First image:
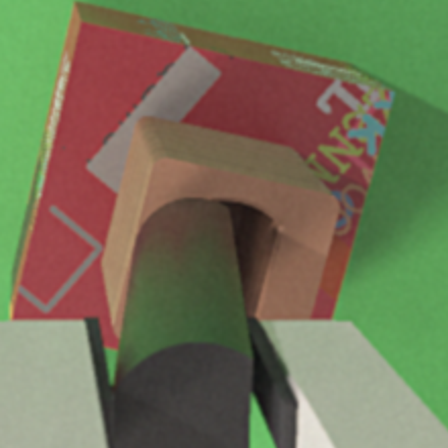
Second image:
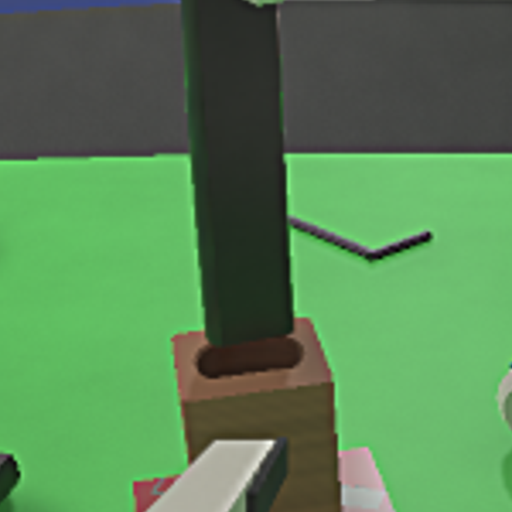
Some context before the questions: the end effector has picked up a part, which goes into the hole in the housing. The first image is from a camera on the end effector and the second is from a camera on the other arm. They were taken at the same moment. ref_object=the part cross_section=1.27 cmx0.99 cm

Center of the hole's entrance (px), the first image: x=225, y=268
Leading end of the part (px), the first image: x=193, y=256
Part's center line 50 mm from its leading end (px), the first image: x=196, y=376
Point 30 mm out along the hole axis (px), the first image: x=262, y=346
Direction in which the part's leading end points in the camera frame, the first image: [0.10, -0.17, 0.98]
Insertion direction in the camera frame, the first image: [0.01, -0.21, 0.98]
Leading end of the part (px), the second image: x=250, y=332
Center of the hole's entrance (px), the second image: x=248, y=356
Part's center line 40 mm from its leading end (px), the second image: x=231, y=42
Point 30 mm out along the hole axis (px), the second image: x=230, y=146
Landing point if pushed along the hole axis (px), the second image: x=251, y=343
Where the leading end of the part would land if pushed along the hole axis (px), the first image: x=191, y=252
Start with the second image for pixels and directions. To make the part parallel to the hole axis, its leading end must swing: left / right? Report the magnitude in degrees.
Right, 1 deg
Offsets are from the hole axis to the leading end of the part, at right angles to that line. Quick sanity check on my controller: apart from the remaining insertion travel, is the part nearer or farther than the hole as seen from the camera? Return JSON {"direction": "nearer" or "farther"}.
{"direction": "farther"}
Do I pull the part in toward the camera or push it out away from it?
Pull it in toward the camera, 4.0 mm.
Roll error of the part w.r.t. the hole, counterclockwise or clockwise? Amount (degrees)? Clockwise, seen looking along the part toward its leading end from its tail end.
Counterclockwise, 13 deg
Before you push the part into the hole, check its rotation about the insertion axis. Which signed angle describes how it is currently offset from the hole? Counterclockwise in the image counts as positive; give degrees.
+13°
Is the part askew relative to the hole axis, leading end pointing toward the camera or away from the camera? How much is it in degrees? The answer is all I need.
Toward, 6 deg
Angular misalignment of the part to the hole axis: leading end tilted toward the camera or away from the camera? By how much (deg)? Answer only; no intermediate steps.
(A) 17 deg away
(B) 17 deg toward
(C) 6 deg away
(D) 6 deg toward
D
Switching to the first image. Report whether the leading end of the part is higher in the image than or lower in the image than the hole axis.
Higher
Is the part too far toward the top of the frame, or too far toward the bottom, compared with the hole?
Too far toward the top
